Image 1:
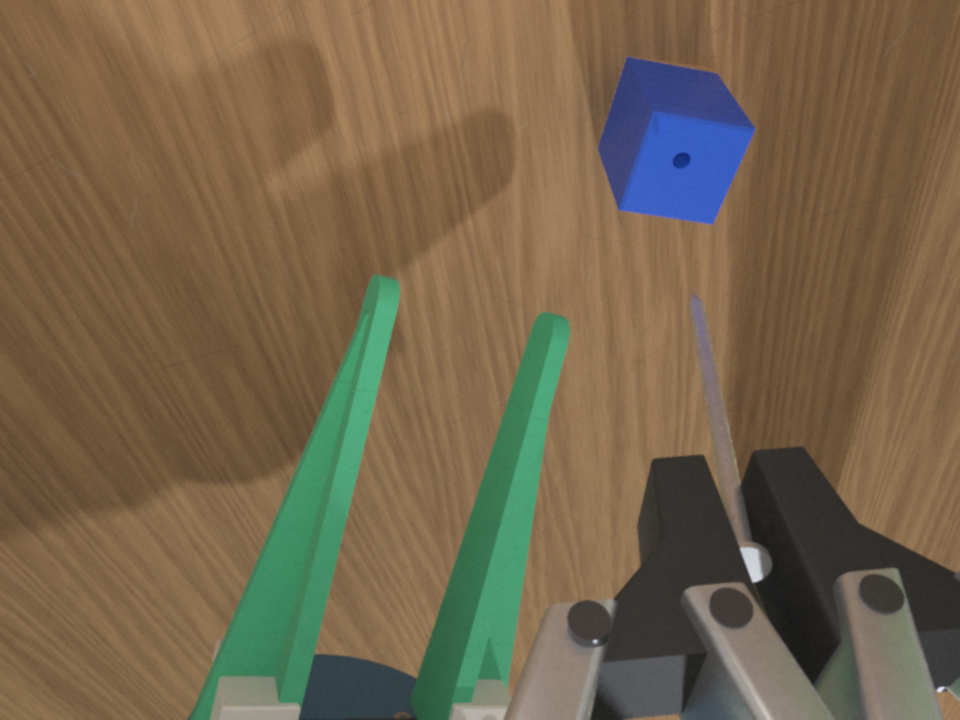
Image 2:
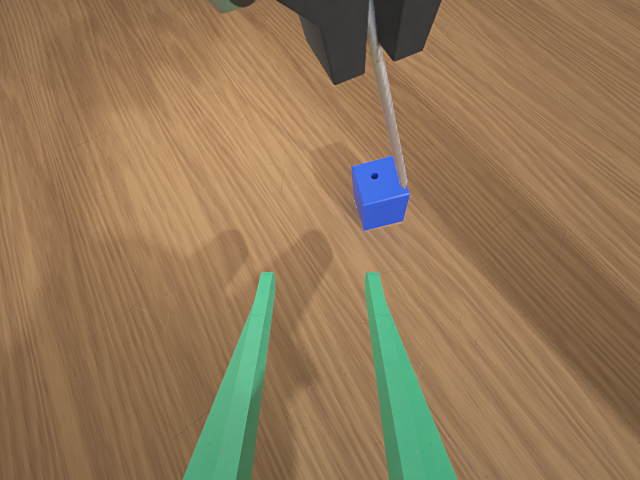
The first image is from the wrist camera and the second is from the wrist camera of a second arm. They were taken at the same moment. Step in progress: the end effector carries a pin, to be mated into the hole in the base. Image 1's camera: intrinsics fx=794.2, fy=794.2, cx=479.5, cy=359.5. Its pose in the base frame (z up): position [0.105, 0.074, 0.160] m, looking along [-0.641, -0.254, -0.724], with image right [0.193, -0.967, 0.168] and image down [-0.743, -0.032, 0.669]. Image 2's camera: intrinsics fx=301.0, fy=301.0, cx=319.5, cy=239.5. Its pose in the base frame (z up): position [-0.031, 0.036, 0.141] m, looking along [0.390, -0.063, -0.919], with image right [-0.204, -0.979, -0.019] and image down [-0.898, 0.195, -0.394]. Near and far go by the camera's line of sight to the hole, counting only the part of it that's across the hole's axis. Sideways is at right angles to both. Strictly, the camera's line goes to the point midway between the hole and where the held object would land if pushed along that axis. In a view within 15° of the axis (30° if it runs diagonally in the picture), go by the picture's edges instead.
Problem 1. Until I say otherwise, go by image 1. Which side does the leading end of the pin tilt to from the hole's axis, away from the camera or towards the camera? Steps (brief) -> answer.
If it were straight, the pin would be seen about 40° from end-on
It's seen about 29° from end-on
Its tail end leans 40 - 29 = 11° towards the camera, so its leading end points away from the camera
Answer: away
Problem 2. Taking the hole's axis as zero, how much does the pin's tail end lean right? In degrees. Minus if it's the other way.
-5
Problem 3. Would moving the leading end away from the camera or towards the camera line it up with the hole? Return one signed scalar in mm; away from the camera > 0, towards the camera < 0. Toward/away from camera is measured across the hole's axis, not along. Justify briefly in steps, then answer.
Image 1: leading end at (694, 294), hole at (681, 160)
Image 2: leading end at (404, 188), hole at (374, 176)
Let g be the gap along the axis, d the offset away from image 1's camera, and s the offset to the right in image 1
s ≈ -8.1 mm
In image 1 it looks 23.9 mm out along the axis: 0.52 g + 0.85 d + 0.04 s = 23.9
In image 2 it looks -4.5 mm out along the axis: 0.55 g - 0.44 d + 0.71 s = -4.5
Solving: g = 16.8 mm, d = 18.2 mm
Answer: -18.2
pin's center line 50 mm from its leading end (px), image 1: (725, 461)
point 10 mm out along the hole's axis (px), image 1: (694, 186)
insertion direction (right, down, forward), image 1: [-0.05, -0.66, 0.75]
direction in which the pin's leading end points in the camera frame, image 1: [0.13, -0.55, 0.83]
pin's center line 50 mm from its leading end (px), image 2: (379, 70)
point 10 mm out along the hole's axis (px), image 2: (375, 162)
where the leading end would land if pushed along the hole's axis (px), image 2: (400, 209)
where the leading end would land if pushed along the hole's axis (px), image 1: (674, 246)
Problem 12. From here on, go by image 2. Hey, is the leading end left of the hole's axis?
no
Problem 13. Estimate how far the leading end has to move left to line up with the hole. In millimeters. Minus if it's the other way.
12.5
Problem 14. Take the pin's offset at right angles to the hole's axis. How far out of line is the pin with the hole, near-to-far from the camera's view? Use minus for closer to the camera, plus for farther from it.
-15.5 mm
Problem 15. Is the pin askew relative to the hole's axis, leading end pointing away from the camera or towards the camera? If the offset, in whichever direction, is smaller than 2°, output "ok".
ok
